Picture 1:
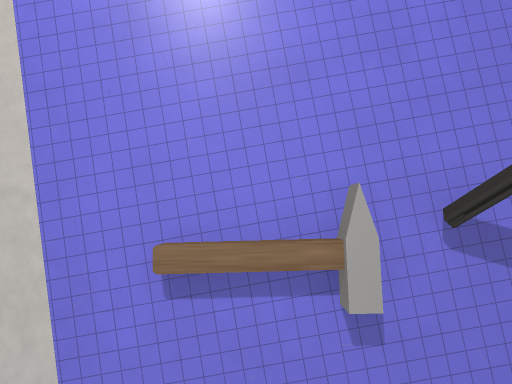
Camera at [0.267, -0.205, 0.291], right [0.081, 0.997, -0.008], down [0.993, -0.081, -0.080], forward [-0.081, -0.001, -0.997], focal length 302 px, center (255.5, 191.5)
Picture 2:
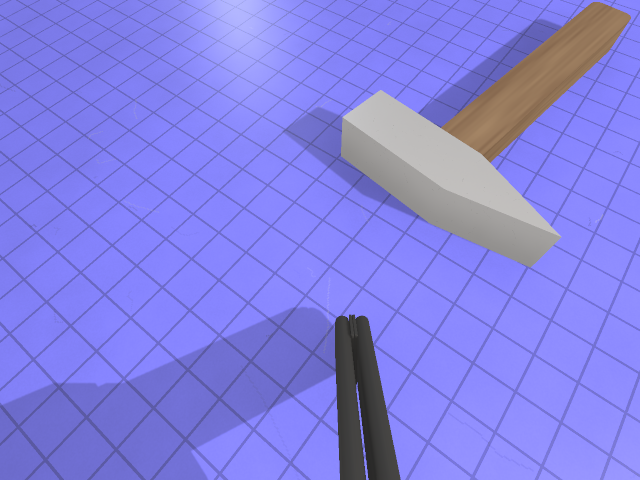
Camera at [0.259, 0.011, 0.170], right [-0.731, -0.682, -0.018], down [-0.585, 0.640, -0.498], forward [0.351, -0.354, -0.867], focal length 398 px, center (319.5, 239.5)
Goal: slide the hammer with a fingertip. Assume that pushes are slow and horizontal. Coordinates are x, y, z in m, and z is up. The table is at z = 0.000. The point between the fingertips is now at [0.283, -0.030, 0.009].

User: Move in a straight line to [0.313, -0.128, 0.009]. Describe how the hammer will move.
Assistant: It slides along with almost no turn.
